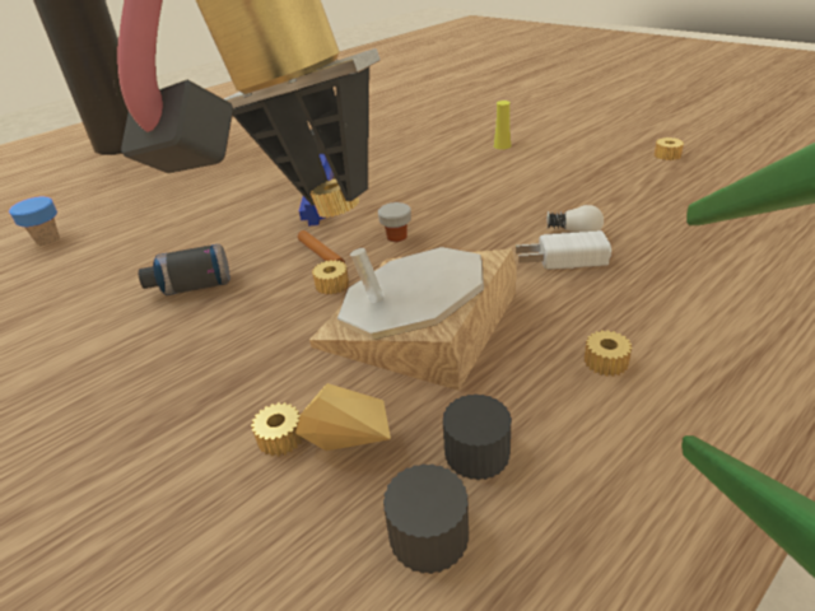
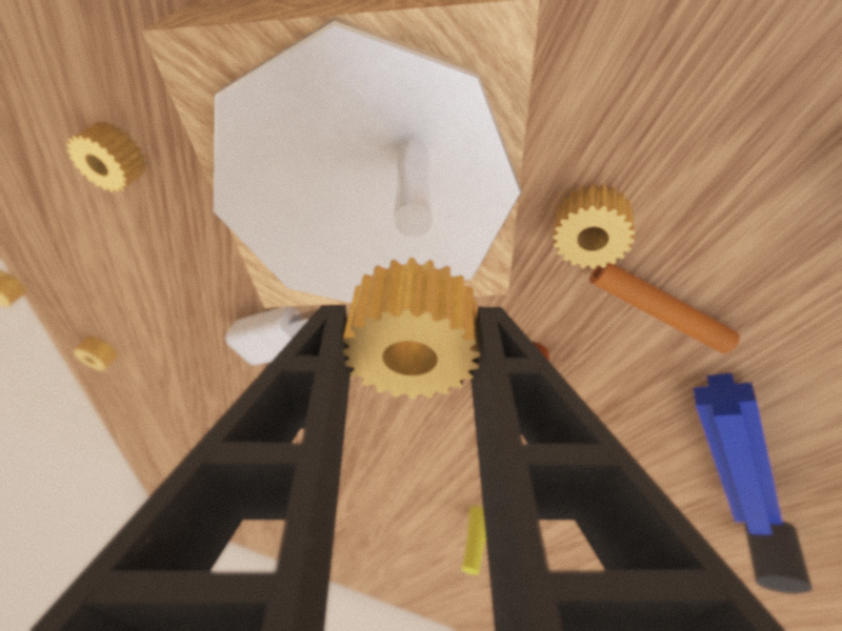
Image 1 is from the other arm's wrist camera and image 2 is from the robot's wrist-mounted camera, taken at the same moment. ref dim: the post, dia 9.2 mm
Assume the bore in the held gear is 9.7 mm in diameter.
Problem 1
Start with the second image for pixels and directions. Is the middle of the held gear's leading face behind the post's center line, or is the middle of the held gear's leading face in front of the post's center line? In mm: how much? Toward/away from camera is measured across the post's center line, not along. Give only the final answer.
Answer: 0 mm
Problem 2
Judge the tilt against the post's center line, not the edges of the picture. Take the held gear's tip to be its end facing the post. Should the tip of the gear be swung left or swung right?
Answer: It should be swung left.
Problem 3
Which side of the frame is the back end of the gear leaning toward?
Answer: Left
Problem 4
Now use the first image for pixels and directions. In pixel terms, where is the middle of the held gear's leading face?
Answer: (339, 207)
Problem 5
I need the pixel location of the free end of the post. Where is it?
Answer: (357, 252)
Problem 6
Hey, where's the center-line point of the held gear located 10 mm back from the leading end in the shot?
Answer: (333, 191)
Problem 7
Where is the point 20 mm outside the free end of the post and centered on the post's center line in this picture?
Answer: (345, 221)
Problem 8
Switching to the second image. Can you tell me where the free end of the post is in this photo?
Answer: (413, 220)
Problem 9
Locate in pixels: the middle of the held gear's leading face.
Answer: (414, 306)
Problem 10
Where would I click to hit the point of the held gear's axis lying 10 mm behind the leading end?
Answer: (411, 345)
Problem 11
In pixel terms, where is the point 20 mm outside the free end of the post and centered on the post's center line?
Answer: (413, 276)
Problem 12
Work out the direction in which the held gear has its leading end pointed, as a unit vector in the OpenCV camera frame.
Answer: [0.06, -0.72, 0.70]
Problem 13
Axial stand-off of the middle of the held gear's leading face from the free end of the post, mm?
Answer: 29 mm
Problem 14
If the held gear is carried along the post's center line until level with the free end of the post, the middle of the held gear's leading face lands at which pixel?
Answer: (413, 221)
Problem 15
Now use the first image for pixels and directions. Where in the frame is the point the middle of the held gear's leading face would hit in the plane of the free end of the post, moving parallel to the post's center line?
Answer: (357, 251)
